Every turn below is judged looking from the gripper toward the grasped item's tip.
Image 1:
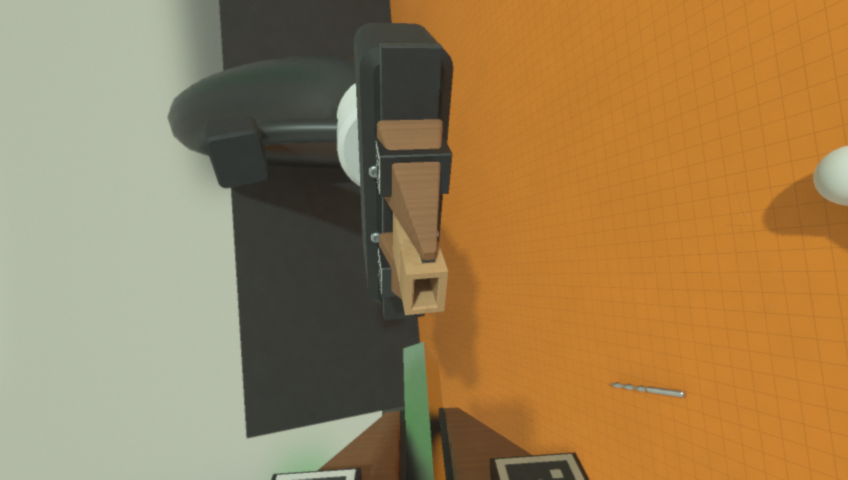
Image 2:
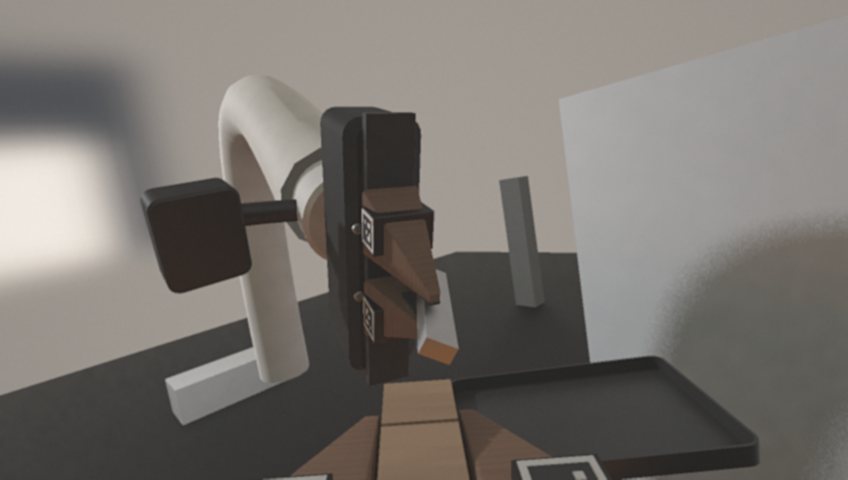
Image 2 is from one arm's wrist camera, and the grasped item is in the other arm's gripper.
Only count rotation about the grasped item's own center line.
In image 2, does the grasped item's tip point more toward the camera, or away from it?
Toward
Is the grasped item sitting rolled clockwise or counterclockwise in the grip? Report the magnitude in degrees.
Counterclockwise, 22°
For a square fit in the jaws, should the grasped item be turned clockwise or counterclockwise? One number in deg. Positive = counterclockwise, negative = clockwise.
-22
